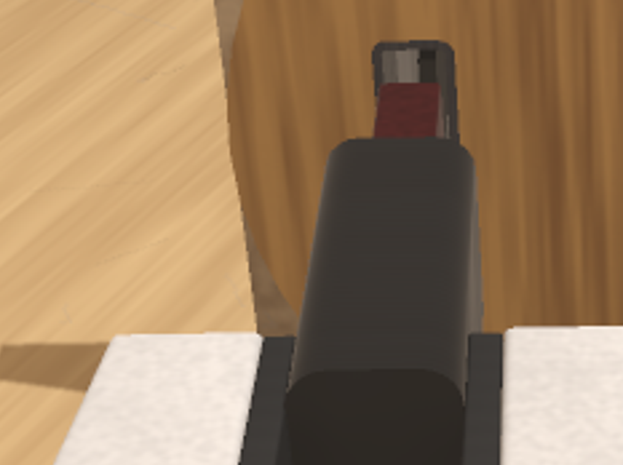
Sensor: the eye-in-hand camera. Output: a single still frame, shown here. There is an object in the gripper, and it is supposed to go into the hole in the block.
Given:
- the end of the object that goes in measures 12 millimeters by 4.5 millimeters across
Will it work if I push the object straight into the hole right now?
Yes. It's lined up and straight, so slide it straight in.

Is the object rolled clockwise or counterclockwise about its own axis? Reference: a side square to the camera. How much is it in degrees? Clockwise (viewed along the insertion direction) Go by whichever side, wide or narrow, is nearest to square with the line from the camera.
9° counterclockwise

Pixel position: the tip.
[415, 154]

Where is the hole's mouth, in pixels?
[418, 122]

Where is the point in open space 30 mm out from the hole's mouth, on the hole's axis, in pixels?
[395, 339]

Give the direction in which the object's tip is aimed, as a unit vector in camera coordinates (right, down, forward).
[-0.08, -0.59, 0.80]

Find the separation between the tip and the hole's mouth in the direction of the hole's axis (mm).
4.9

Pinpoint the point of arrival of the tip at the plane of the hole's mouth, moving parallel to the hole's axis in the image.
[418, 123]
